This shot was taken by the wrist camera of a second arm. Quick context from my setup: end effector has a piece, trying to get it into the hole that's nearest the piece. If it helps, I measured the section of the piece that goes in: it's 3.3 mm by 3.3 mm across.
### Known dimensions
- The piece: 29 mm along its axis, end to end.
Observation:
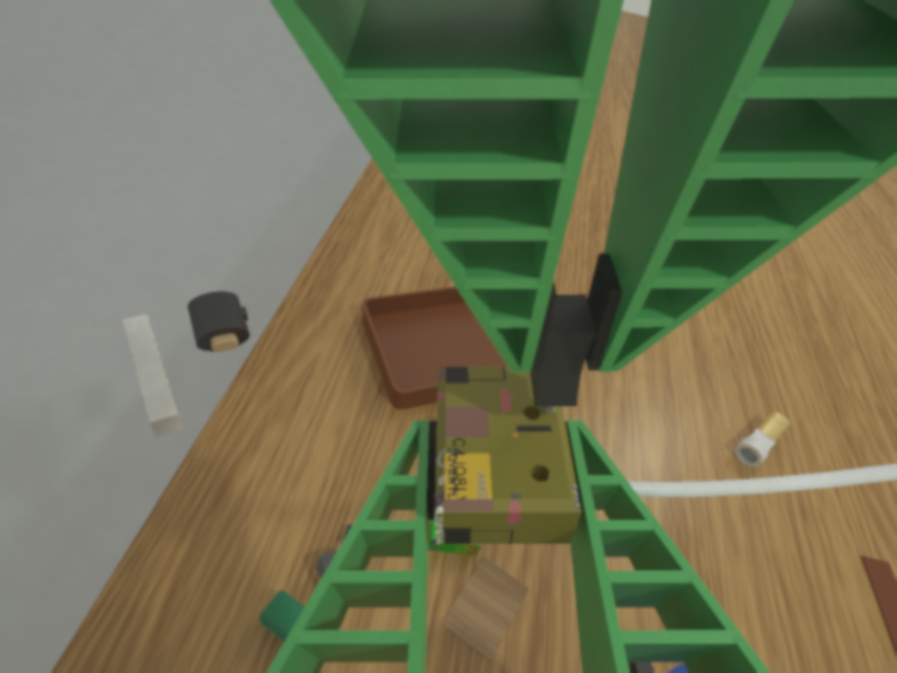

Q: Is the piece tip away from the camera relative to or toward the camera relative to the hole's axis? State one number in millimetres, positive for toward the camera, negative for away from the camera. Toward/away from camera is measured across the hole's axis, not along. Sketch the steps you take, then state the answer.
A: Tip at [548, 408], hole at [532, 412]
Gap along the axis ≈ 1.2 mm
Pushed straight in, it lands at [547, 411]
Its miss has a component of 4.4 px away from the camera
Scale that way ≈ 3.56 px/mm
Offset = 4.4 / 3.56 = 1.2 mm
=> -1.2
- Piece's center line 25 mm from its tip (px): [563, 327]
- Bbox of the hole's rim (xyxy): [523, 405, 541, 419]
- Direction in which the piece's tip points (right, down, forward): [0.01, 0.70, 0.71]
